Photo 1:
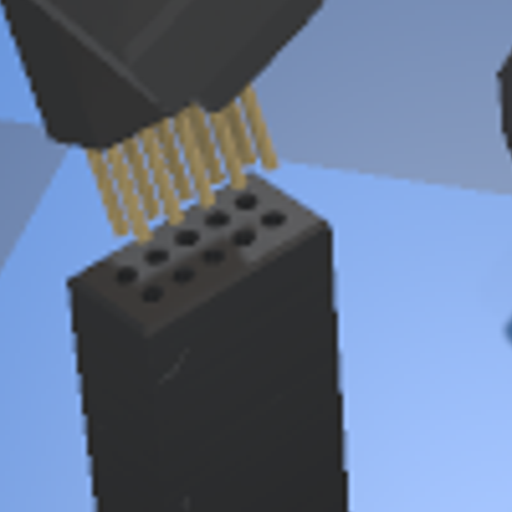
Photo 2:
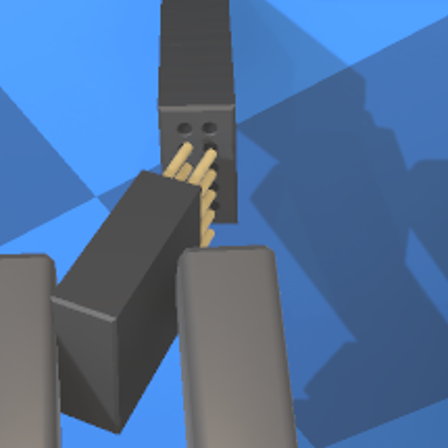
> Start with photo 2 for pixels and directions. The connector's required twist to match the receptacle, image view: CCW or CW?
CCW
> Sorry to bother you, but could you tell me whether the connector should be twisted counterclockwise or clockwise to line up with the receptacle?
Counterclockwise
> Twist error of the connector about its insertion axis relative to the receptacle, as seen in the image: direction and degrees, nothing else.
clockwise 3°
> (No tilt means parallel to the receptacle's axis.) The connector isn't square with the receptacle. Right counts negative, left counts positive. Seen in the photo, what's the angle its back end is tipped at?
23°
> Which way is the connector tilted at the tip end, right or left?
Right
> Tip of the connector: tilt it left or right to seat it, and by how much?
Left by 23°
